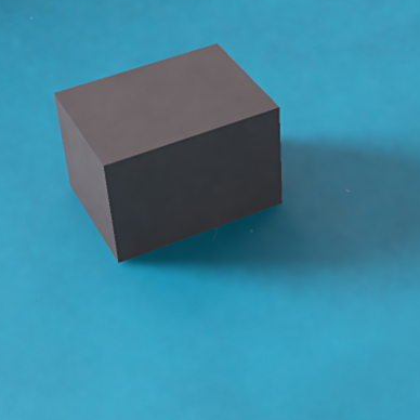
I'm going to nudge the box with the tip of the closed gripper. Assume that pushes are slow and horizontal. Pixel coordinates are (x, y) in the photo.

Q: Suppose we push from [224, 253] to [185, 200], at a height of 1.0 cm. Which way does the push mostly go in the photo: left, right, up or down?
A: up

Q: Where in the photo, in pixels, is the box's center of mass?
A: [169, 148]

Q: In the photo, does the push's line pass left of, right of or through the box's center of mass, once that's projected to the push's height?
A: Through it

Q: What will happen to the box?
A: It slides along with almost no turn.
